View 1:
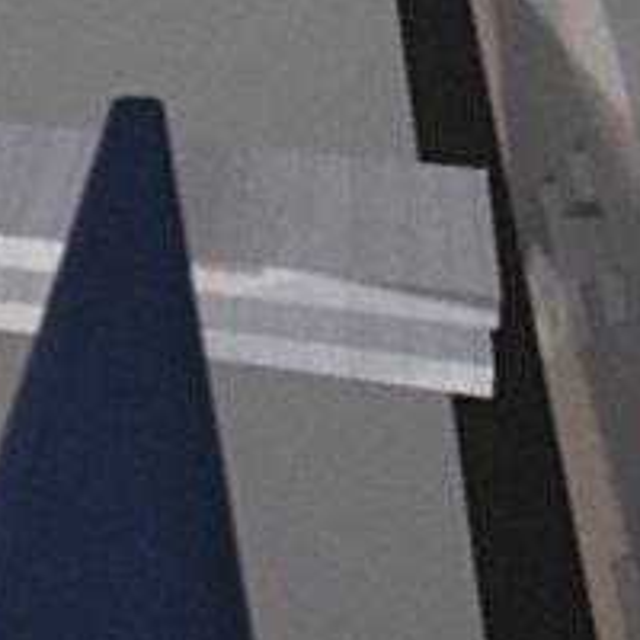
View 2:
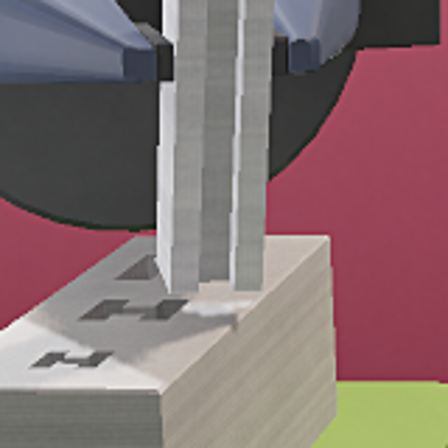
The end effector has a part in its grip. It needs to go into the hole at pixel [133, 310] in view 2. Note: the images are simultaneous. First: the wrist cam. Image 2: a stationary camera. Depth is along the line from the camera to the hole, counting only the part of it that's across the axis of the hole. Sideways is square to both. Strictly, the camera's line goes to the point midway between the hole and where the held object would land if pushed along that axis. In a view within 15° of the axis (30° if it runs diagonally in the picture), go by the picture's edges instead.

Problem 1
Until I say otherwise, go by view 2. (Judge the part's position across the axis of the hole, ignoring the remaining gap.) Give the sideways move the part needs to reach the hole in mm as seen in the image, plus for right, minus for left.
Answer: -10.6 mm

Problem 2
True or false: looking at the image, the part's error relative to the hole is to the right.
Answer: True

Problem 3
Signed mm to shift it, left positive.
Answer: 10.6 mm

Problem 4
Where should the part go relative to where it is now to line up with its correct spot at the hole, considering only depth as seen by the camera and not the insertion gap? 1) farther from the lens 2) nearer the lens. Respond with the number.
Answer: 1

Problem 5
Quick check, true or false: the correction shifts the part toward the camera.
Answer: False

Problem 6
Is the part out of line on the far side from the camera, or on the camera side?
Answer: On the camera side, 2.9 mm.

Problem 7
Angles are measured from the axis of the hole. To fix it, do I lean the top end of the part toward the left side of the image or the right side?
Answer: Left side

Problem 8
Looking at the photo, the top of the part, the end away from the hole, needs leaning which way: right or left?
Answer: left

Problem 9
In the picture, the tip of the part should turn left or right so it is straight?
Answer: right

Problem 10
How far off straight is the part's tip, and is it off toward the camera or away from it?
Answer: 9°, away from the camera

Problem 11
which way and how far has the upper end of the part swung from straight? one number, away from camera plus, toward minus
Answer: -9°

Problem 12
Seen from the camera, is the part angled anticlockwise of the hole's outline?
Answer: Yes

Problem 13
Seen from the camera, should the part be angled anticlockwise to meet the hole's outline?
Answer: No

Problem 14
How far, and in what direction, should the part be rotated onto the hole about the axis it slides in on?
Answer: 24 degrees clockwise
